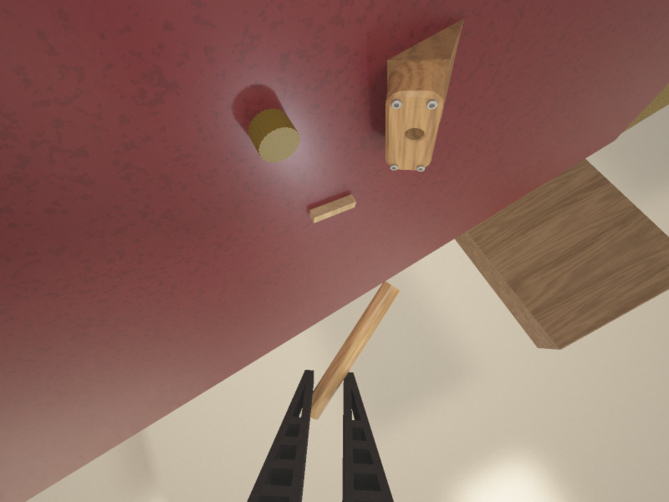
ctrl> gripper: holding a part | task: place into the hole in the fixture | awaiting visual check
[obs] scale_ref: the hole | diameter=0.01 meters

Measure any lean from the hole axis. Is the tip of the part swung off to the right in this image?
Yes.
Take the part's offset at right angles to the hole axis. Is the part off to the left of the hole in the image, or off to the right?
It's off to the left.
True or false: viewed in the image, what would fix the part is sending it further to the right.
True
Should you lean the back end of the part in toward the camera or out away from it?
toward
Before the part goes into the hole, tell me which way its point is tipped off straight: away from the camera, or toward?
Toward
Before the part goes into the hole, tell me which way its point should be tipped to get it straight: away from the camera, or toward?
Away
